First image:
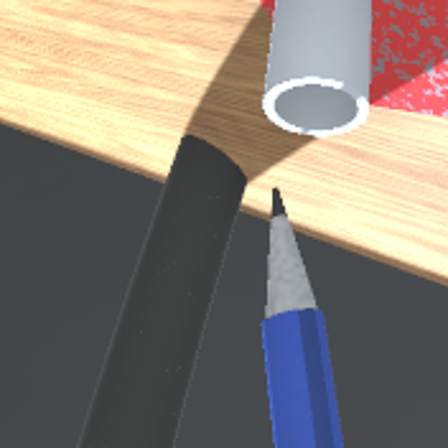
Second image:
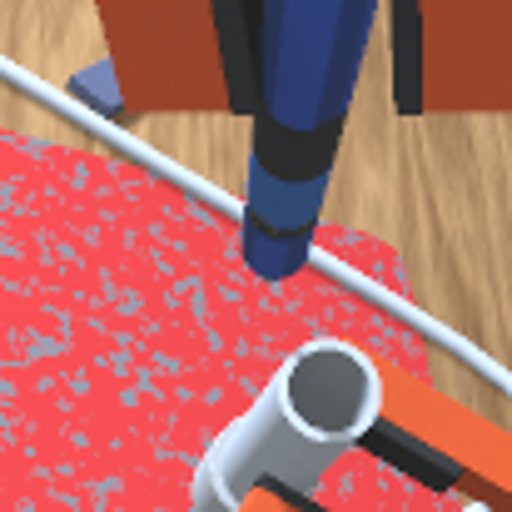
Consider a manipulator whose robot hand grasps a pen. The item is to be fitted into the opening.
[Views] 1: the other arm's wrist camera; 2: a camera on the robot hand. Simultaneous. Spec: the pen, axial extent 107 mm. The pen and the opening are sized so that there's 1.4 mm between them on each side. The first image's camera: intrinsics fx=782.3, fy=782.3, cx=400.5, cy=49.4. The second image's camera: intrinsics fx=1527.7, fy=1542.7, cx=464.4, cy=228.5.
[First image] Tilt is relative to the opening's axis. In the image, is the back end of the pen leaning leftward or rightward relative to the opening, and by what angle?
Rightward, 12°

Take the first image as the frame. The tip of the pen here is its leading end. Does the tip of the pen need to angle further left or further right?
Further right

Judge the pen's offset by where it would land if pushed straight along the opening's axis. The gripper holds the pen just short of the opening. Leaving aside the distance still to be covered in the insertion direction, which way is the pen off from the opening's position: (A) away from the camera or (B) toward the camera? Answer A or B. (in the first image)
A

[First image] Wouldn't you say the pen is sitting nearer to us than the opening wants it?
No

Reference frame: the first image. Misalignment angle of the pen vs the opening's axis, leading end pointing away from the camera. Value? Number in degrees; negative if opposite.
-3

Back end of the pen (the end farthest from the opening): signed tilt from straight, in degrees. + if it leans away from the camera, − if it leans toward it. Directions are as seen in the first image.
3°
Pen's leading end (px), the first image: [275, 188]
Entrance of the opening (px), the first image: [316, 108]
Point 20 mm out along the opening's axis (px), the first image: [304, 272]
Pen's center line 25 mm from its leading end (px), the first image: [302, 394]
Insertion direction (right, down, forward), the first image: [0.00, -0.79, 0.61]
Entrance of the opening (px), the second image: [330, 390]
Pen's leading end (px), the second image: [269, 281]
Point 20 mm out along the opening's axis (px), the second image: [375, 335]
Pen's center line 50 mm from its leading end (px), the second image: [293, 150]
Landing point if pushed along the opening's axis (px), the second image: [262, 293]
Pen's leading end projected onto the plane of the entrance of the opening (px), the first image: [278, 161]
